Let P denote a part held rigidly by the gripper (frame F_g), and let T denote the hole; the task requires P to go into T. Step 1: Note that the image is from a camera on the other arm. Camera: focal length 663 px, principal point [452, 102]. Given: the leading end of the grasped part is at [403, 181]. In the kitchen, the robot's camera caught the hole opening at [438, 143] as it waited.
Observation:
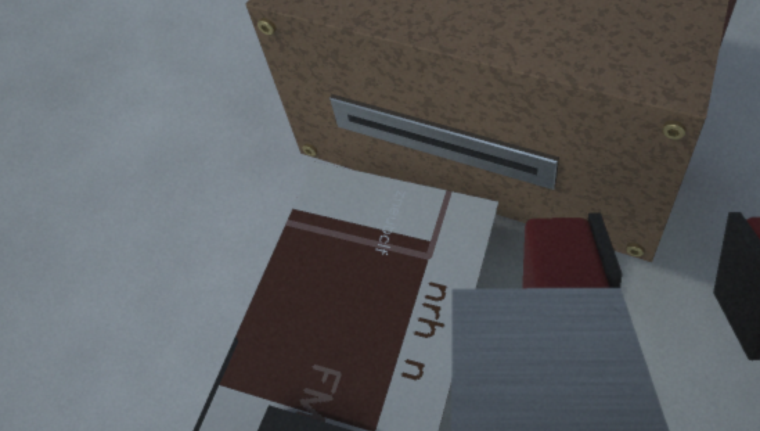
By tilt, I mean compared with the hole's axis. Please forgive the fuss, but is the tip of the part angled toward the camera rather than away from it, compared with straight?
Yes
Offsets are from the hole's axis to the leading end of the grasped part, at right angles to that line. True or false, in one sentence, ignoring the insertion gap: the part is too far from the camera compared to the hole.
True, it is too far from the camera.
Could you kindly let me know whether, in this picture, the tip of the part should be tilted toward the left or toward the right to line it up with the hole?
The tip should be tilted toward the right.
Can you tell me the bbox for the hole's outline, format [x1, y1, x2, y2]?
[346, 113, 537, 175]
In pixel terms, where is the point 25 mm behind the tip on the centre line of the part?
[373, 265]
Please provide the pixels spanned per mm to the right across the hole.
3.6
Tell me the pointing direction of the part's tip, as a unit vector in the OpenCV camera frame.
[0.27, -0.80, 0.54]
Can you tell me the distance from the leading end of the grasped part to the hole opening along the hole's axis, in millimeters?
10.1
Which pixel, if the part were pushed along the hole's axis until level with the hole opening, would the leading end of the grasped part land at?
[417, 153]
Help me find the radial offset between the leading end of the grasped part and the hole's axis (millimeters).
10.4
